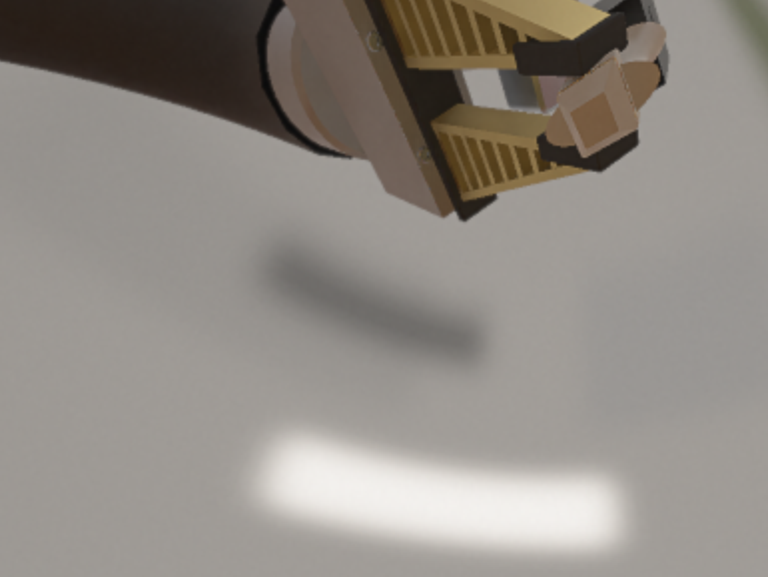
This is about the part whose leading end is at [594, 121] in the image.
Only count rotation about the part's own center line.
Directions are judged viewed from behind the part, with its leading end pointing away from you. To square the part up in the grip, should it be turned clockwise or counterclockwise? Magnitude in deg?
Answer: 14° counterclockwise
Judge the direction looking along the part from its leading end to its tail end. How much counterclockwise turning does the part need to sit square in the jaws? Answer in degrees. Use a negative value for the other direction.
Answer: -14
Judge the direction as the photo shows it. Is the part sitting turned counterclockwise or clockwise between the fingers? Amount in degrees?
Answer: 14° counterclockwise
